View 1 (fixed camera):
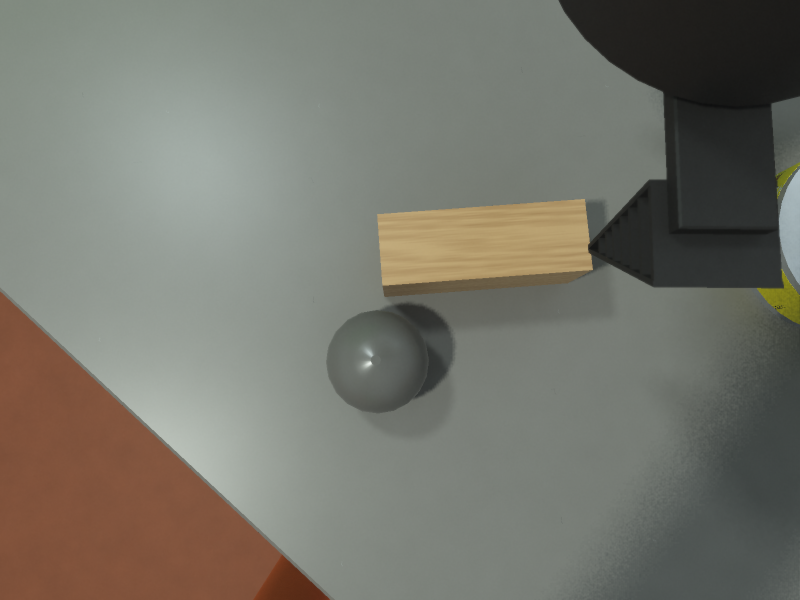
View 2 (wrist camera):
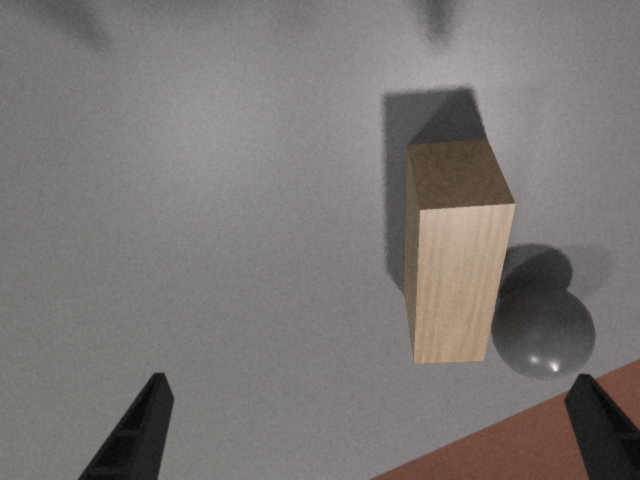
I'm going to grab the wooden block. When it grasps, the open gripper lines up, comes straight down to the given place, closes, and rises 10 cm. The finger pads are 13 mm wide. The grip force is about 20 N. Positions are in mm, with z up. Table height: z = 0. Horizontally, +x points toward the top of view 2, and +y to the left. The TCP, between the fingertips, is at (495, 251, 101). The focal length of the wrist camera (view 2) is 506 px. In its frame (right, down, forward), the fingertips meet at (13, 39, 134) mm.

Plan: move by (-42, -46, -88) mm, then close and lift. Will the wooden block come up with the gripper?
Yes

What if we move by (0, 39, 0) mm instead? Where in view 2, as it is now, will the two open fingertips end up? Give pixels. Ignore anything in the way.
(24, 384) and (422, 385)

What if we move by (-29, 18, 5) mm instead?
(125, 452) and (483, 454)

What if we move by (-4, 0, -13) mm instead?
(182, 353) and (551, 354)

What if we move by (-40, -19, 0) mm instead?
(255, 454) and (590, 456)

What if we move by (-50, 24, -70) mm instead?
(175, 305) and (420, 305)

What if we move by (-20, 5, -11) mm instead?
(175, 388) and (520, 389)
